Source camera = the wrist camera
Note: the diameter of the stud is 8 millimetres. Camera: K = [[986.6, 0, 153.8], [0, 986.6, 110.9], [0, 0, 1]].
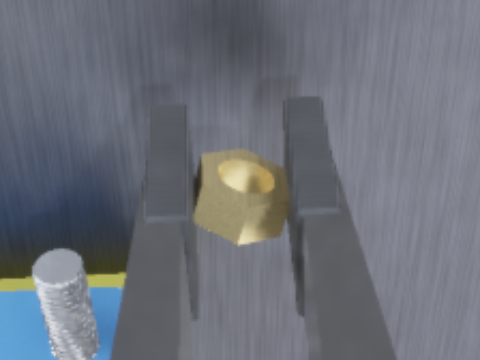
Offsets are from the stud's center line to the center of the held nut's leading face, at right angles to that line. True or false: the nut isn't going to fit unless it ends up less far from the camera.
False

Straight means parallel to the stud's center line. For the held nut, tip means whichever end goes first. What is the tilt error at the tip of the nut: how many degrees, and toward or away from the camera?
5.8° toward the camera

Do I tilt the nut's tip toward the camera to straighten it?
No.

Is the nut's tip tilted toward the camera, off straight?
Yes.

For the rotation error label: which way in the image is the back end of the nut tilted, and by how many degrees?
Right, 17.9°

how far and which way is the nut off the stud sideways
27.0 mm right
